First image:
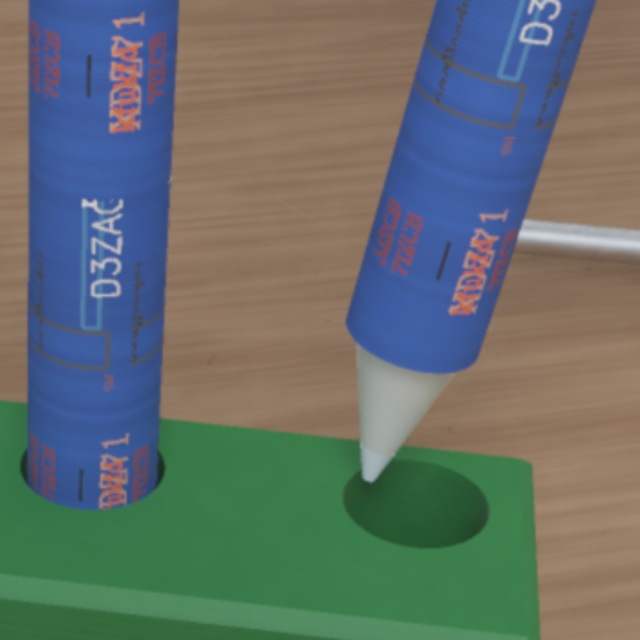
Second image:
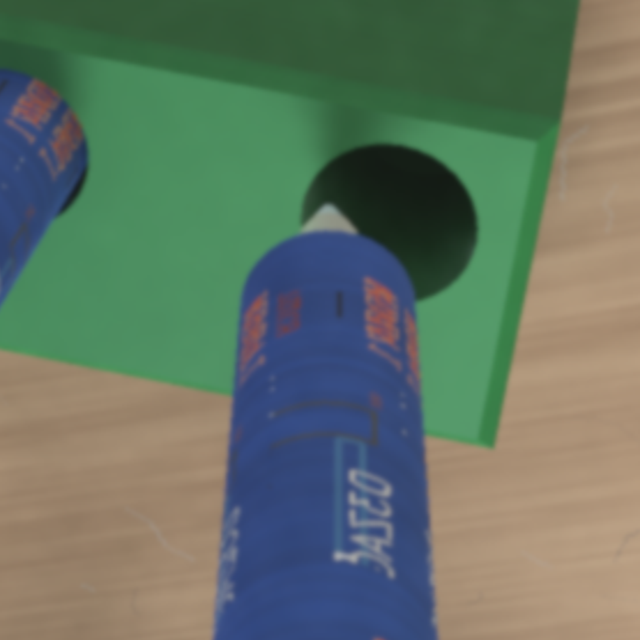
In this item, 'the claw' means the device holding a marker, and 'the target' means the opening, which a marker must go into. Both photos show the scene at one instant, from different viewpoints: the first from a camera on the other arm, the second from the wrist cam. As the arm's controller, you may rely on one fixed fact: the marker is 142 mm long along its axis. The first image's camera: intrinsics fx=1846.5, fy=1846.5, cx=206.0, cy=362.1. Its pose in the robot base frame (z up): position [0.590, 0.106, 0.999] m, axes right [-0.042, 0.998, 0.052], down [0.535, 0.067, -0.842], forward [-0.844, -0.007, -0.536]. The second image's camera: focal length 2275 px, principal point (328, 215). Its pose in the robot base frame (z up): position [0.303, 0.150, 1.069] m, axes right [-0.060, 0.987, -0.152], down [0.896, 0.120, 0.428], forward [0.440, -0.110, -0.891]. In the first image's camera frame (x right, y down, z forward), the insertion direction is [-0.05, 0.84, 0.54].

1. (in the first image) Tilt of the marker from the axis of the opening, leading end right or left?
left
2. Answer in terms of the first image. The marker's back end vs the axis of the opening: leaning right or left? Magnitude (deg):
8° right
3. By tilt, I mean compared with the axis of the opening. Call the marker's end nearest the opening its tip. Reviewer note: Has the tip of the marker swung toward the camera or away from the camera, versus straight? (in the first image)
The tip has swung 2° toward the camera.
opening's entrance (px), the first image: (415, 502)
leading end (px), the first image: (368, 477)
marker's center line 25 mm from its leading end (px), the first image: (421, 306)
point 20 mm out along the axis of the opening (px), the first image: (435, 367)
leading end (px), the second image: (328, 212)
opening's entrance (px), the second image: (388, 225)
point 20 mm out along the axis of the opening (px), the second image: (361, 316)
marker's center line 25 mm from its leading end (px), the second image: (327, 328)
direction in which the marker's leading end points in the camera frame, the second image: [0.00, -0.43, 0.90]
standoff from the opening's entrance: 2 mm
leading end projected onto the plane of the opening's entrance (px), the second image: (331, 203)
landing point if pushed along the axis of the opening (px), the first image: (367, 491)
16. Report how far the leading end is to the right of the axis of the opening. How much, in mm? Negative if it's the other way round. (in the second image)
-6
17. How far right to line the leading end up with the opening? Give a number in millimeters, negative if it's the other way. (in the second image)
6
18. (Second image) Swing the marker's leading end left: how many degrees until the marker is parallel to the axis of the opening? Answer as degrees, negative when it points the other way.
-8
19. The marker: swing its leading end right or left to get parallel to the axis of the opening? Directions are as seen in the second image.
right
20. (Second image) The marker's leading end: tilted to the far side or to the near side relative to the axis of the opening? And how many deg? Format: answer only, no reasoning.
3° to the far side
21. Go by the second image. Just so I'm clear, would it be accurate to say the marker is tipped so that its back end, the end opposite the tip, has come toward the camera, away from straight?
Yes
